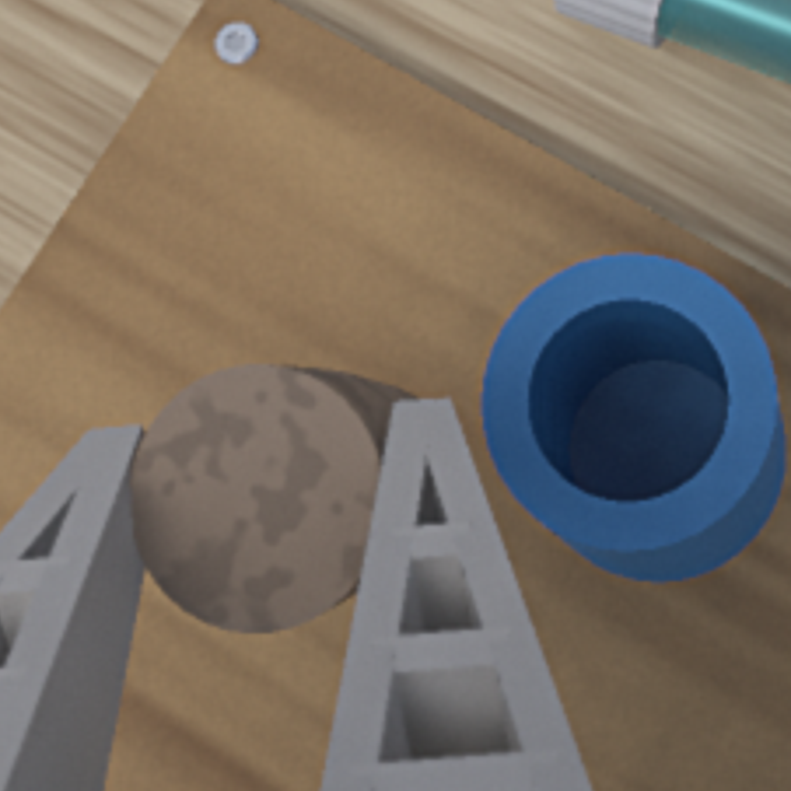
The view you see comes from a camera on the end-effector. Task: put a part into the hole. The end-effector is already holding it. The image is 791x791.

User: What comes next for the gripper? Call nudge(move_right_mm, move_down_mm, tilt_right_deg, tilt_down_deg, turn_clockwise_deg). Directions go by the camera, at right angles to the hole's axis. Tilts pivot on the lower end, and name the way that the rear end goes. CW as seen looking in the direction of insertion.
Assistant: nudge(17.6, -6.4, 3, -10, 0)
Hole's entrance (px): (627,399)
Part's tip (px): (368,471)
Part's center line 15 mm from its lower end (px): (311,484)
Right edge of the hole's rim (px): (729,397)
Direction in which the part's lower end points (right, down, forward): [0.15, 0.14, 0.98]
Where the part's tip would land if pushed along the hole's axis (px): (396,488)
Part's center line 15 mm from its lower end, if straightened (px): (322,442)
